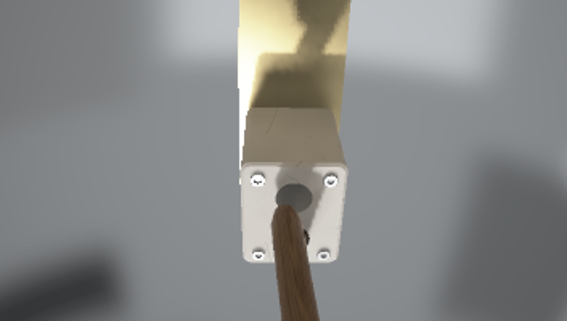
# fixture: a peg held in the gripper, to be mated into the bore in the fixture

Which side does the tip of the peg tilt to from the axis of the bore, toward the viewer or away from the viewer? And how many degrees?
toward, 6°

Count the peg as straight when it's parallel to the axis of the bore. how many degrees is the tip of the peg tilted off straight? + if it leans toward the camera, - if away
+6°

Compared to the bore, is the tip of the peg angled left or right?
Left.

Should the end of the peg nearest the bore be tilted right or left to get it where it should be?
right

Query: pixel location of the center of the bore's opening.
(294, 198)

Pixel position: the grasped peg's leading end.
(284, 212)

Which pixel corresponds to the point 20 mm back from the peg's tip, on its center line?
(291, 260)

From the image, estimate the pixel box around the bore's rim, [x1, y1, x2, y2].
[275, 183, 312, 213]

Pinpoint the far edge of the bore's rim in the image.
(294, 213)

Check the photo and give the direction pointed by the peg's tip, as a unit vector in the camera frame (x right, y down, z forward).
[-0.14, -0.54, 0.83]

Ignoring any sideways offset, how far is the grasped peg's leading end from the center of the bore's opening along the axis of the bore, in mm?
7.3 mm

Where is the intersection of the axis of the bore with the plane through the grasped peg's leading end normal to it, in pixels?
(295, 212)

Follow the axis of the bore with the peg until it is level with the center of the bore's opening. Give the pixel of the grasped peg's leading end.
(283, 198)

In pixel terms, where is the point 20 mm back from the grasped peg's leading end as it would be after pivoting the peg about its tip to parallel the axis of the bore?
(286, 256)

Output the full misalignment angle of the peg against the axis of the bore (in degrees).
7°
